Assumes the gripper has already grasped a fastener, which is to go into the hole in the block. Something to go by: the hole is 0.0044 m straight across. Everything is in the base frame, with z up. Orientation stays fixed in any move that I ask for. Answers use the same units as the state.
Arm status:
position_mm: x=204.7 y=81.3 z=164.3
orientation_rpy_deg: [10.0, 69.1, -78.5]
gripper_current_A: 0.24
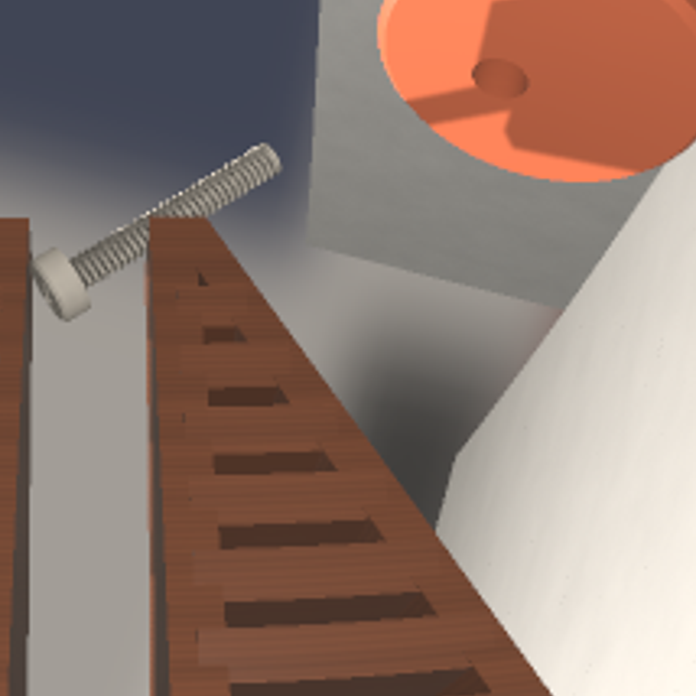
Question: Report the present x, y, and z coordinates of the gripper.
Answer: x=204.7 y=81.3 z=164.3
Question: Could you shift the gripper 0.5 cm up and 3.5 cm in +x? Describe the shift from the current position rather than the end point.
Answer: x=35.0 y=0.0 z=5.0
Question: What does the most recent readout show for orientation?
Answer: [10.0, 69.1, -78.5]
